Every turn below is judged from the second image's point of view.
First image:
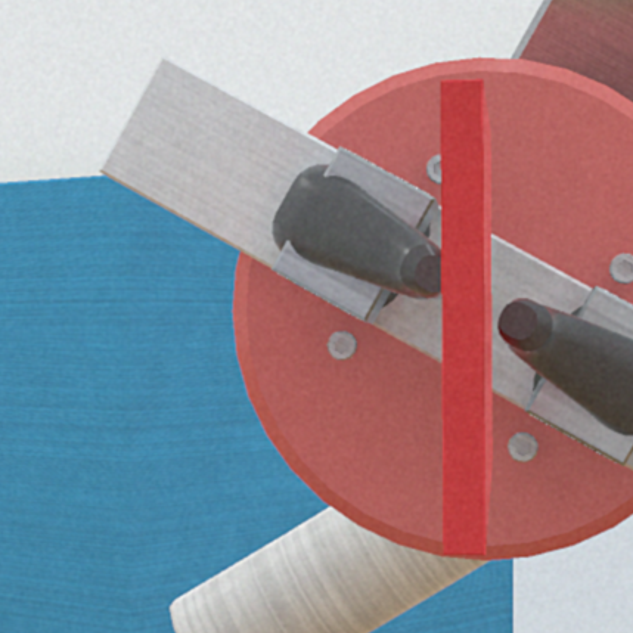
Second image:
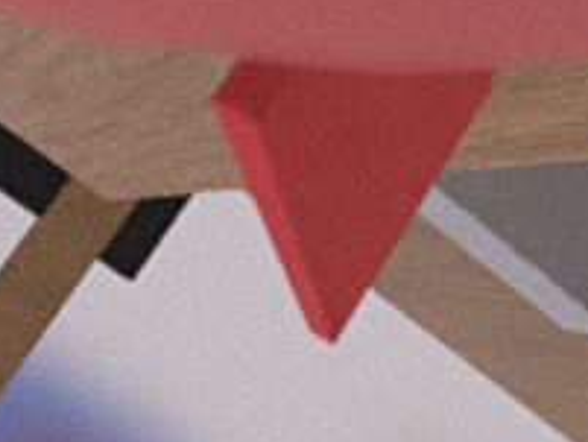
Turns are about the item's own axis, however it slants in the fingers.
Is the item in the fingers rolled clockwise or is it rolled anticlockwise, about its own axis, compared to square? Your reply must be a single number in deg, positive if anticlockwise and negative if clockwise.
-29
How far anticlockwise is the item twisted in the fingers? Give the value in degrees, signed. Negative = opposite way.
-29
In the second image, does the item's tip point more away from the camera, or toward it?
Away
